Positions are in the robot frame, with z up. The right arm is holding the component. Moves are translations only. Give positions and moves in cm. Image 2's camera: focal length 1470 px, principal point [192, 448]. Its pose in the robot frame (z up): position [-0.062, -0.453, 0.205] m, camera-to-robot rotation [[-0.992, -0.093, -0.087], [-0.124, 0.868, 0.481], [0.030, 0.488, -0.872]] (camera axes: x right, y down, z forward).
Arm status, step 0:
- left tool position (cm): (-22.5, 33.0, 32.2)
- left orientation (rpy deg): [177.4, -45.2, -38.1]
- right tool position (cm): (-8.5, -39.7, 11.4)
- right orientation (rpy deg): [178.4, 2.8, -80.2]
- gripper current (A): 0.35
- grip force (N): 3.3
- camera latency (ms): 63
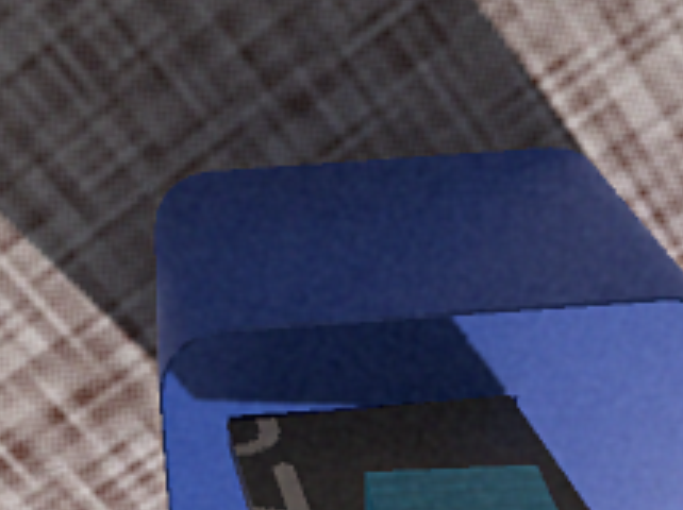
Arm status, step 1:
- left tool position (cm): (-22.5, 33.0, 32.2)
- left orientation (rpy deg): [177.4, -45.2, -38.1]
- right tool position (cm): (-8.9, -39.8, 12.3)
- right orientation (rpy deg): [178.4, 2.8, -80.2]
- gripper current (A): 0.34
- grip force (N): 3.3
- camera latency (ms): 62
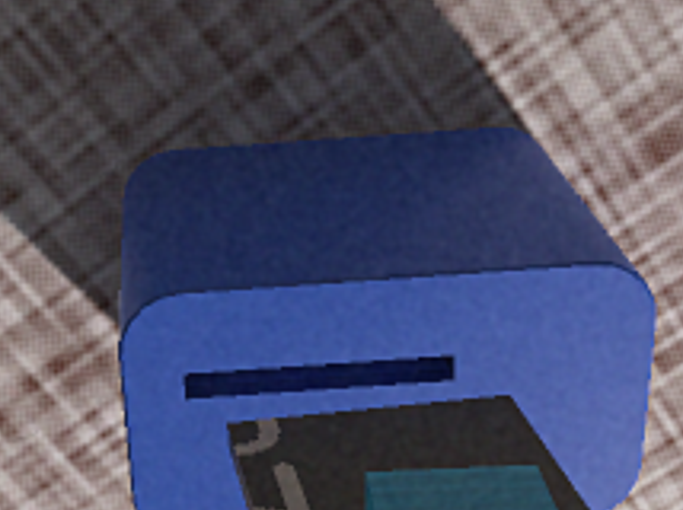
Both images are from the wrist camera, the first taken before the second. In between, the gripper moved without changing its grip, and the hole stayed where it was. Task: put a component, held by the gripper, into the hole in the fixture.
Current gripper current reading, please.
0.34 A
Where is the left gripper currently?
(-22.5, 33.0, 32.2)
